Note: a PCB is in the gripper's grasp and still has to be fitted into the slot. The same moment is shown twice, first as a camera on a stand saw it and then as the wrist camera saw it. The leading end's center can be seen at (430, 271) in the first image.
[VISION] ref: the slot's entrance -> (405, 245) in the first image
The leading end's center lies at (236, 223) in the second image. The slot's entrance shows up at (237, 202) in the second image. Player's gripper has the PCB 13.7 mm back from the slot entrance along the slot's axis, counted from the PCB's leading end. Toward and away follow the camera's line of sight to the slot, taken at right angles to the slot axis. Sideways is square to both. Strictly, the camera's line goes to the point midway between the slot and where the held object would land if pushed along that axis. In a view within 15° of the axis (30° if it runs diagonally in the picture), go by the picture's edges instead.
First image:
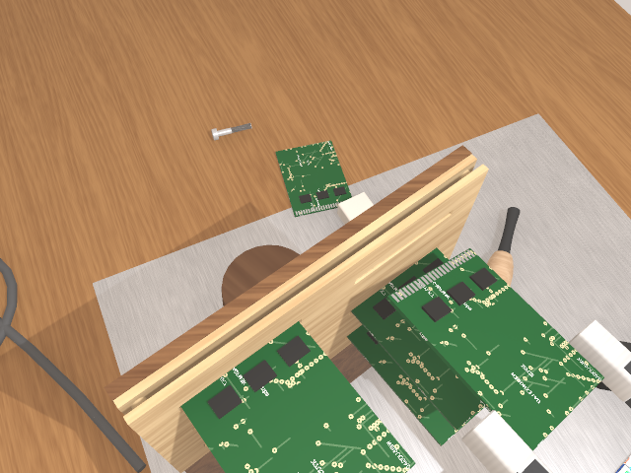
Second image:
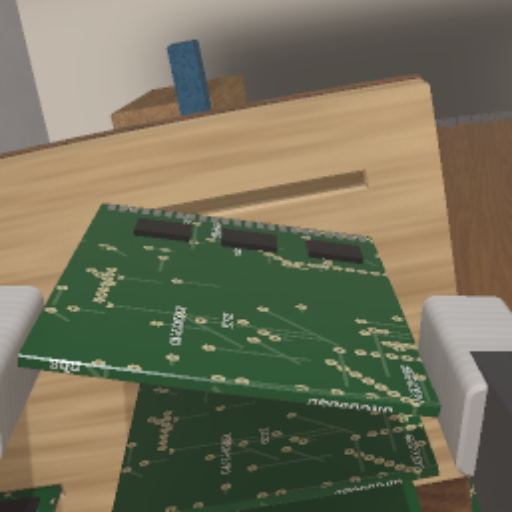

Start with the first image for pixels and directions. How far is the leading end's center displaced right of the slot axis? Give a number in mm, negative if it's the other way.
-0.1
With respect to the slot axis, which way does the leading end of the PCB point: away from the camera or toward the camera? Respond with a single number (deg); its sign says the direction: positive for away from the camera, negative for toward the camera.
0
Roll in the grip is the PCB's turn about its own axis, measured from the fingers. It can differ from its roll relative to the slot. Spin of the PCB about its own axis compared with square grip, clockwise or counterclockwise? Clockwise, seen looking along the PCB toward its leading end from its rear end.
Clockwise
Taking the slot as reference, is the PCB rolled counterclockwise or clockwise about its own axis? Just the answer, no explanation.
Clockwise
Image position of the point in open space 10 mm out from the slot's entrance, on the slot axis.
(423, 264)
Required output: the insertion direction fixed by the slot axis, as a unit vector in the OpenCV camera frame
[-0.62, -0.68, 0.39]
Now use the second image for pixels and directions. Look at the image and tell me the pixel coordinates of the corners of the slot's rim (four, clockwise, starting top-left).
(111, 220), (363, 173), (365, 186), (114, 232)
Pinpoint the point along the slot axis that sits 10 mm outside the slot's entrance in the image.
(237, 217)
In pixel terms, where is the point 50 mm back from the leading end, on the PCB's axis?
(232, 334)
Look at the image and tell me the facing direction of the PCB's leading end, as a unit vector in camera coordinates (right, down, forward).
[0.02, -0.35, 0.94]
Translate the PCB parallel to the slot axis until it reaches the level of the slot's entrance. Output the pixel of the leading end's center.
(236, 203)
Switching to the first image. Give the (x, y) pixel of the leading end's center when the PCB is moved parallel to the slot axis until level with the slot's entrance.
(405, 246)
